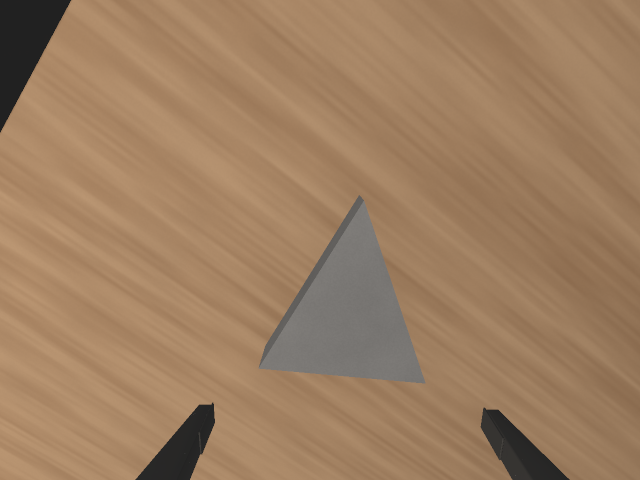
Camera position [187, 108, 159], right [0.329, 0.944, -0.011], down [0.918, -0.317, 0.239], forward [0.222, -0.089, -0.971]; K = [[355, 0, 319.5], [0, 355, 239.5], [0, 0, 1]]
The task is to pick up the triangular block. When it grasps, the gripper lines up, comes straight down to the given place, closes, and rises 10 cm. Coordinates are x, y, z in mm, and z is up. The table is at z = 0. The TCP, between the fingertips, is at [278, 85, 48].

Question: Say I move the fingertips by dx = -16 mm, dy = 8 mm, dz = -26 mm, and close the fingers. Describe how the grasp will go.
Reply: The fingers miss it, and close on air.

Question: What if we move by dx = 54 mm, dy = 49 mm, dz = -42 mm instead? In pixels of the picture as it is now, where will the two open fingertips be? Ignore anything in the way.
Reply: [370, 413] and [565, 416]

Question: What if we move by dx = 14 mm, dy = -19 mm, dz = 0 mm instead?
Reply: [184, 455] and [441, 460]

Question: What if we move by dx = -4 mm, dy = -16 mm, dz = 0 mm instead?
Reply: [170, 416] and [435, 421]
